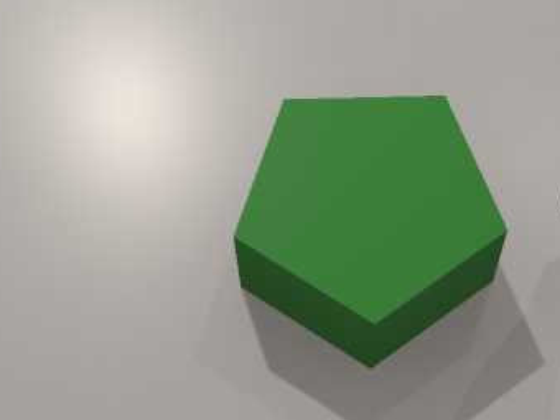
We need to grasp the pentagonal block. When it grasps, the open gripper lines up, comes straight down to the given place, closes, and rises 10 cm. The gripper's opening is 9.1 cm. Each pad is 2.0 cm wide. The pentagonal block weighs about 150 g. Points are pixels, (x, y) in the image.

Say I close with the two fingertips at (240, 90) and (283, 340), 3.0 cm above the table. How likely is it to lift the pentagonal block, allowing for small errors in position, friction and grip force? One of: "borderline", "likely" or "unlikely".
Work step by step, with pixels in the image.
Way in: clear.
The fingers overlap it by 0.6 cm from their tips.
They meet a corner or a slope.
That's too steep for friction to hold.
Answer: unlikely
